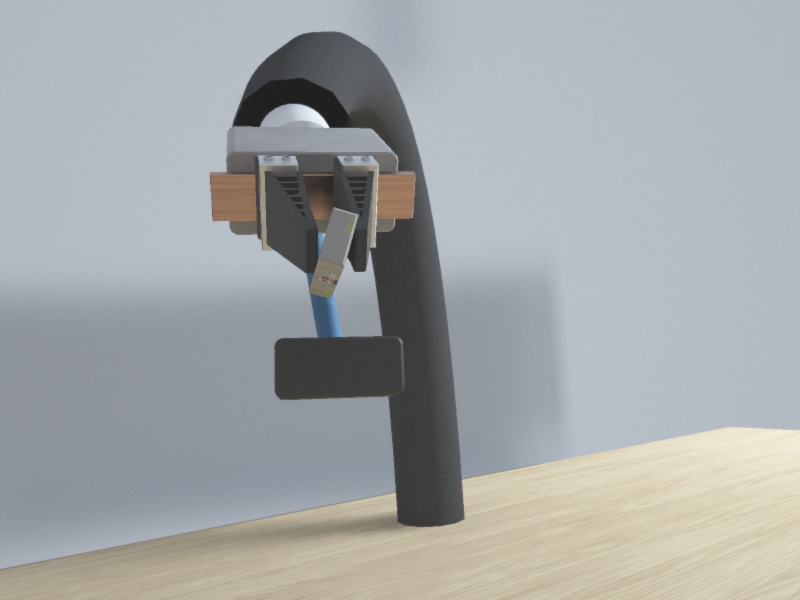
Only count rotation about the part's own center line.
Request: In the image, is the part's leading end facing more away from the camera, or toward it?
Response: toward

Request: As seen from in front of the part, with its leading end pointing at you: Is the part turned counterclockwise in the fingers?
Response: no

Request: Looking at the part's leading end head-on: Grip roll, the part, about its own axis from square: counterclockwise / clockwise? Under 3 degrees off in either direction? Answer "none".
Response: clockwise

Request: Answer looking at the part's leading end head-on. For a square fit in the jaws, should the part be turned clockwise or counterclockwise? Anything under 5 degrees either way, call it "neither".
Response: counterclockwise

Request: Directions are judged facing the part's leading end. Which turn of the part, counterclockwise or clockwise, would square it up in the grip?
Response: counterclockwise
